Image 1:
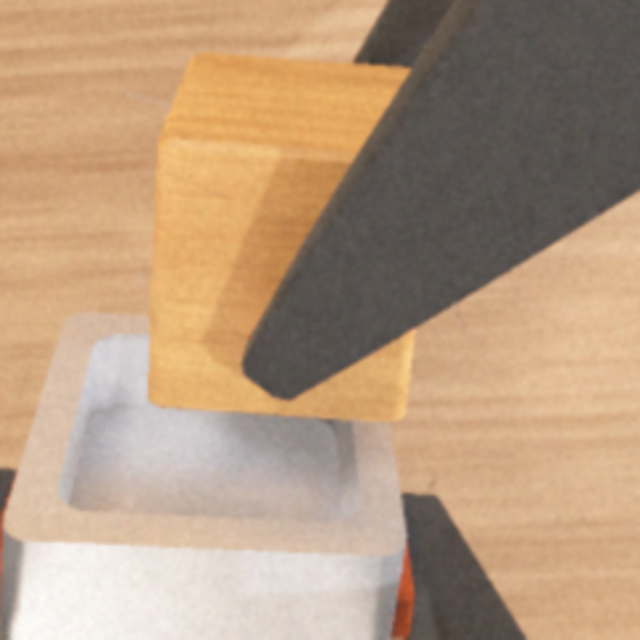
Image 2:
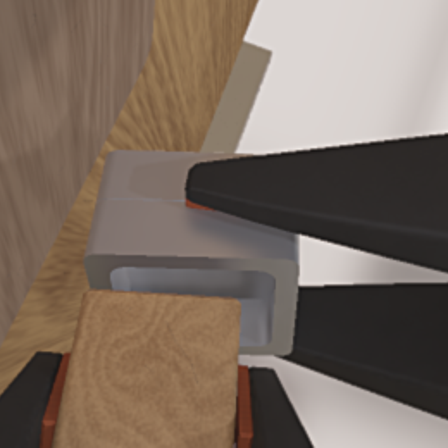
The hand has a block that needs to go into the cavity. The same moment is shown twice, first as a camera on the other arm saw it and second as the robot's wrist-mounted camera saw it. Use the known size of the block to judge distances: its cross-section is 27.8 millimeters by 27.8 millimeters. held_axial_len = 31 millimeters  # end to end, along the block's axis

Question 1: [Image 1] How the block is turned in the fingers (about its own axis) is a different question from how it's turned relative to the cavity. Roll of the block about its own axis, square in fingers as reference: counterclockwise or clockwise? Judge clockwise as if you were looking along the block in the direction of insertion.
Counterclockwise

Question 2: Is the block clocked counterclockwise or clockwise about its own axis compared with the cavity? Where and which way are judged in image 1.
Clockwise

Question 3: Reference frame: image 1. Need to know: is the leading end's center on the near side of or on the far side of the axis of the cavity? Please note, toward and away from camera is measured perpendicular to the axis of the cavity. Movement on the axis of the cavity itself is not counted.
Far side

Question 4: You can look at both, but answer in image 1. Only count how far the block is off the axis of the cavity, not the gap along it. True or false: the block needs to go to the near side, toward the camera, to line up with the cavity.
True

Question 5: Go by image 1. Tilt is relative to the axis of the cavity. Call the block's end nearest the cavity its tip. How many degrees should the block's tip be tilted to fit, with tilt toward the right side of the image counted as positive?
-2°

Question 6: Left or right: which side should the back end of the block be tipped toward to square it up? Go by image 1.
Right

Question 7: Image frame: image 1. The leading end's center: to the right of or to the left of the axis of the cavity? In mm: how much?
6.6 mm right

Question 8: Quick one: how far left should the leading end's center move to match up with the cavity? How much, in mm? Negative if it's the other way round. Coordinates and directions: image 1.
6.6
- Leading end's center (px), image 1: (282, 345)
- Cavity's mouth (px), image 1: (216, 418)
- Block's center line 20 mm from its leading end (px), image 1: (294, 190)
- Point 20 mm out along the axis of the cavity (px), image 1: (233, 262)
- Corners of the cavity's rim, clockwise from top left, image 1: (96, 332), (344, 347), (363, 523), (51, 510)
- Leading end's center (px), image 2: (163, 325)
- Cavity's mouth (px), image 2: (195, 309)
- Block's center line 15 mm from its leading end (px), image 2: (152, 410)
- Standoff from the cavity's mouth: 6.7 mm
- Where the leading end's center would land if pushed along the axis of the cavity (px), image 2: (167, 291)
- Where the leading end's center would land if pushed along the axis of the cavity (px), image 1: (276, 394)
